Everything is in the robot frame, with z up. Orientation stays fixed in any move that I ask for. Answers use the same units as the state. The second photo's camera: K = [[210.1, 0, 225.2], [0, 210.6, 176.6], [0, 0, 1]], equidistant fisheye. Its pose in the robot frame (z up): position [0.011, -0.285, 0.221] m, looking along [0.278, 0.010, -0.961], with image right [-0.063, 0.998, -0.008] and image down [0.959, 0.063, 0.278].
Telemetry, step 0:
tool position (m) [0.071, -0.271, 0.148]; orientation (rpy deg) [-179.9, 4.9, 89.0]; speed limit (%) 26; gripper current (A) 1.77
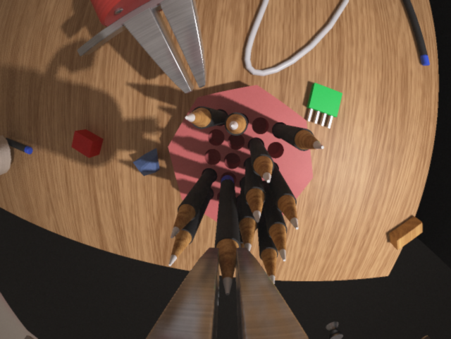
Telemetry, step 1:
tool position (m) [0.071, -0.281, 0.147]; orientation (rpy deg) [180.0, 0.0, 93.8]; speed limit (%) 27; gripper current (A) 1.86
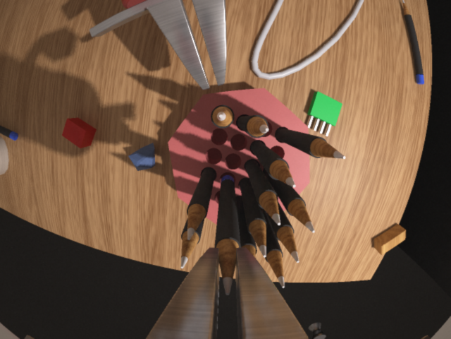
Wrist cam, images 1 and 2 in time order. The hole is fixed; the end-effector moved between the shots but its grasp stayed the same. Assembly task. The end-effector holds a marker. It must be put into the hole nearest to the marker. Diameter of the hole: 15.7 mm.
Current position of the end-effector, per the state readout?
[0.071, -0.281, 0.147]
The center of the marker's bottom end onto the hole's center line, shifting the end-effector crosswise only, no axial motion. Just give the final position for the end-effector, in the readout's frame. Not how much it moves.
[0.072, -0.281, 0.147]
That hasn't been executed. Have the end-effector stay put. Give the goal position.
[0.071, -0.281, 0.147]
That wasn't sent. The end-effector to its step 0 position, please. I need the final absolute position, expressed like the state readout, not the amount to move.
[0.071, -0.271, 0.148]
